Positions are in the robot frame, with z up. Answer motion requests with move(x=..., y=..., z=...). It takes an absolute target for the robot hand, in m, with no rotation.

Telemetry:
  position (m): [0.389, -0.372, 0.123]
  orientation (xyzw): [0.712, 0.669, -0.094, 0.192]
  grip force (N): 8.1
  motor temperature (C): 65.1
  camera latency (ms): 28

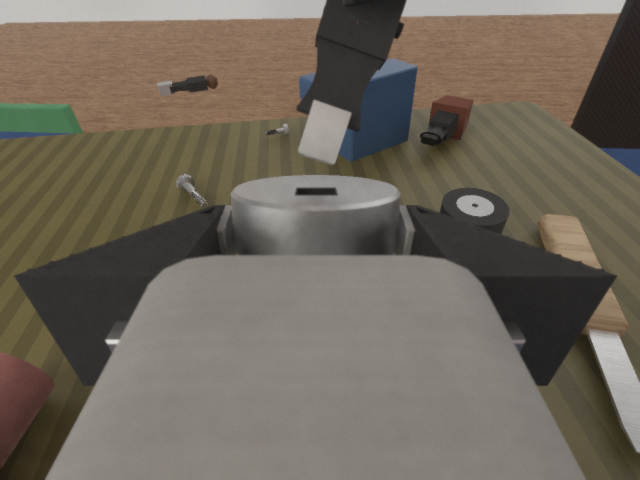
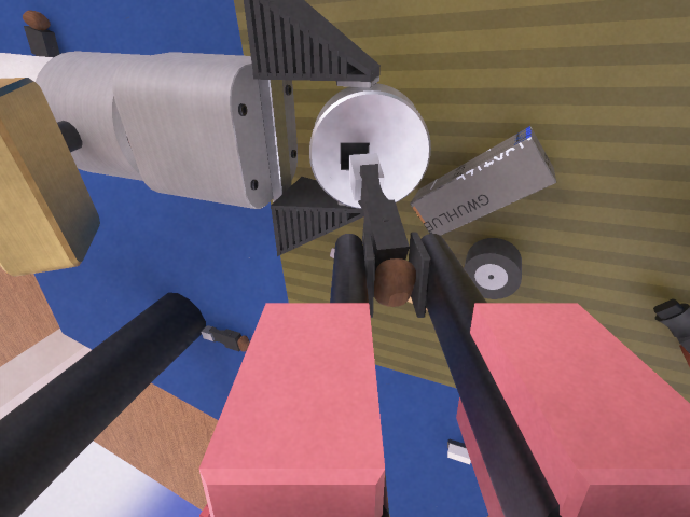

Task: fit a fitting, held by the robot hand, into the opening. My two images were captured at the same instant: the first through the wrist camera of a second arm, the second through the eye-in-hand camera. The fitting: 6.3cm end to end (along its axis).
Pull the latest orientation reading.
[0.712, 0.669, -0.094, 0.192]
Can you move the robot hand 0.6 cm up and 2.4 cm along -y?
move(x=0.389, y=-0.396, z=0.129)
